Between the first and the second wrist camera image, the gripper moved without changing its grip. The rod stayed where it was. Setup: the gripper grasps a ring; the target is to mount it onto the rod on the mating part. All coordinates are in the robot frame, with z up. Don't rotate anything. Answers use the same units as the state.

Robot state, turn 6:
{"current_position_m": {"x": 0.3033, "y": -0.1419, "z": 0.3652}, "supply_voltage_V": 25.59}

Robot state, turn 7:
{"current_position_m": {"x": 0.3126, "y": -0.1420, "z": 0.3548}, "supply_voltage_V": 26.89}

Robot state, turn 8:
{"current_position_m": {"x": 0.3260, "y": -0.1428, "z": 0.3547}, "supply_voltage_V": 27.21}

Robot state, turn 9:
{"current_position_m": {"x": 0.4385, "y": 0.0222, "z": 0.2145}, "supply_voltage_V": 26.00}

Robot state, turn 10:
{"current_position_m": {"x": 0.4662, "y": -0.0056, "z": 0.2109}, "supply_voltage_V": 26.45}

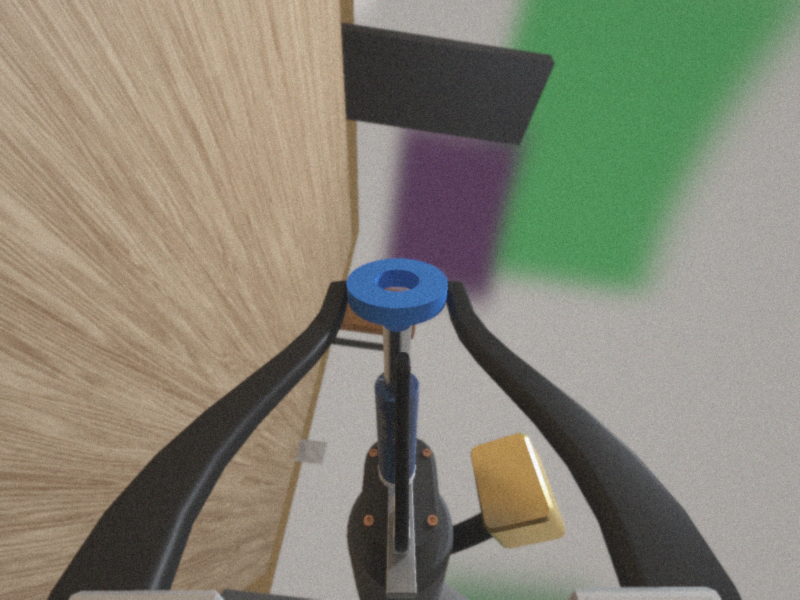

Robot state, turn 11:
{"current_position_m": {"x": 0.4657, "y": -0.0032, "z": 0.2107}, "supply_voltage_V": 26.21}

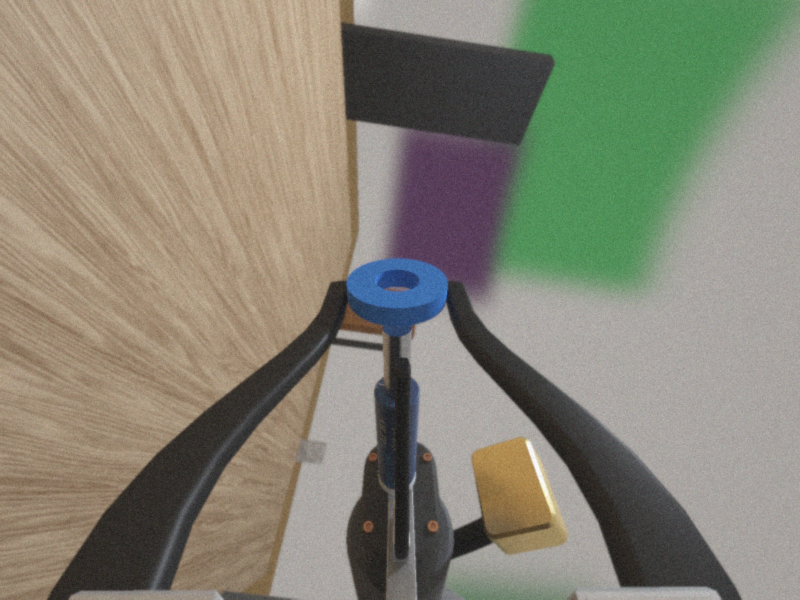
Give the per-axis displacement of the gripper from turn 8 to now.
{"x": 0.1397, "y": 0.1396, "z": -0.1440}
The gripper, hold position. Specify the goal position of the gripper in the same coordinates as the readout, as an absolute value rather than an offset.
{"x": 0.4657, "y": -0.0032, "z": 0.2107}
